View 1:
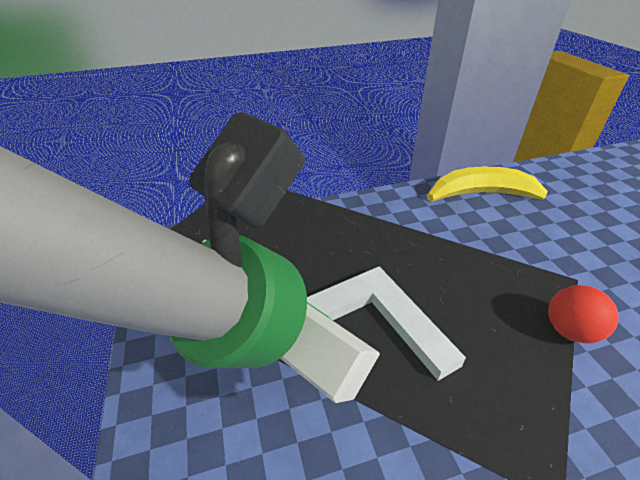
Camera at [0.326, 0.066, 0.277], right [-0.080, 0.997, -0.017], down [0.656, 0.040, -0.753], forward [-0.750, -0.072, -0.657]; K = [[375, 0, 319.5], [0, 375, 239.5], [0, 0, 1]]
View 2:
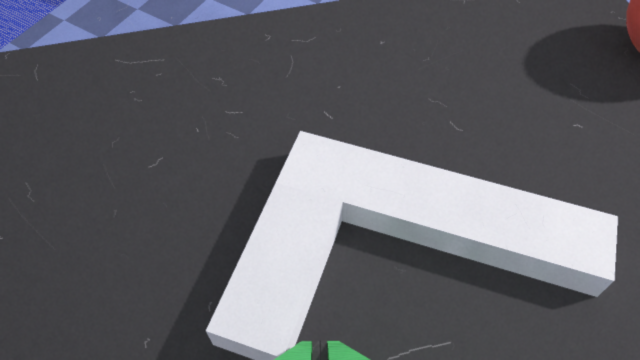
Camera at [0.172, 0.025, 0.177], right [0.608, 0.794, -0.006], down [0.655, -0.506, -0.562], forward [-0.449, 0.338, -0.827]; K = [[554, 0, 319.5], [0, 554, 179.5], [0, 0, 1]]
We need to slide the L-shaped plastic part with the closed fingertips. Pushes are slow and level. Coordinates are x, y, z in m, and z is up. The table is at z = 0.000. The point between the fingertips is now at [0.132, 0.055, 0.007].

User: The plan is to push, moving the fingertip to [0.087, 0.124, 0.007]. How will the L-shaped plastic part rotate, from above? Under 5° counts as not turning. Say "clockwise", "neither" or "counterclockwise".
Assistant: clockwise
